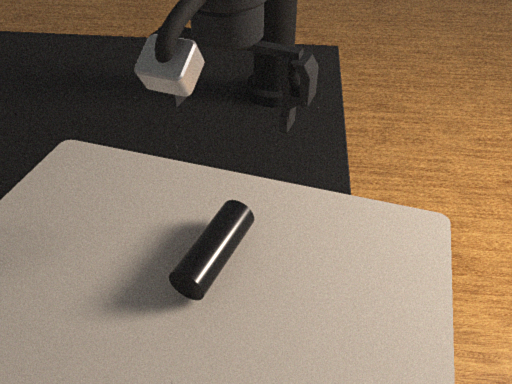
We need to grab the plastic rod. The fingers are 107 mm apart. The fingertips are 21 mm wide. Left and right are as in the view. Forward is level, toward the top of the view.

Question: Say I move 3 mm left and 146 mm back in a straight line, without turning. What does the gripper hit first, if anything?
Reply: Nothing
